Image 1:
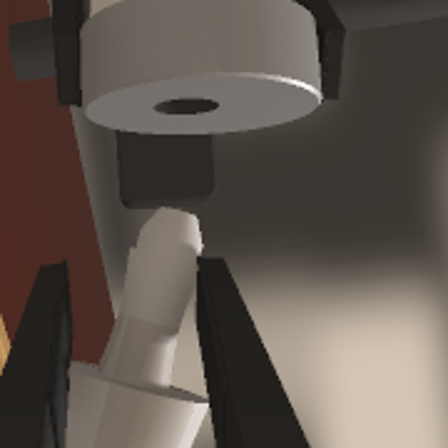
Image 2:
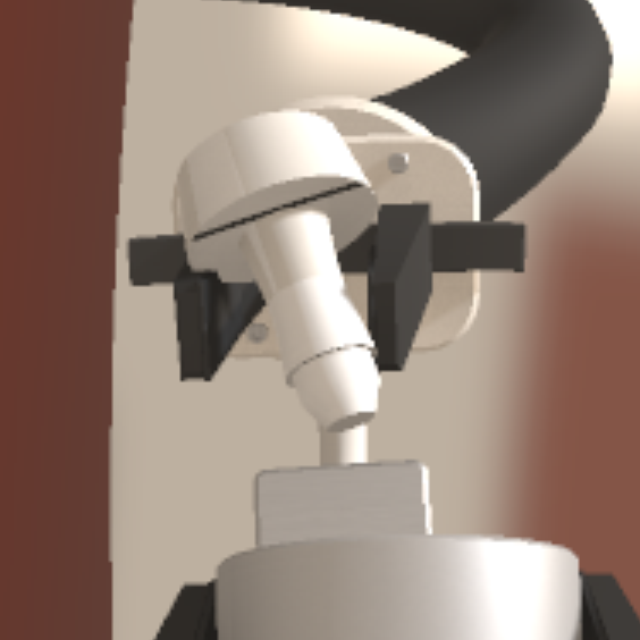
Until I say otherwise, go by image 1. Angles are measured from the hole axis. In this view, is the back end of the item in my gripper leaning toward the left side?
Yes
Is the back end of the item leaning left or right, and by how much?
Left, 17.7°
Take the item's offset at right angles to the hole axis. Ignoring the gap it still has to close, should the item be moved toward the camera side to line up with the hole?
No
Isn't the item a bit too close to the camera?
Yes
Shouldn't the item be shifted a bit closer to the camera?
No
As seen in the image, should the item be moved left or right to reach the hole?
Right
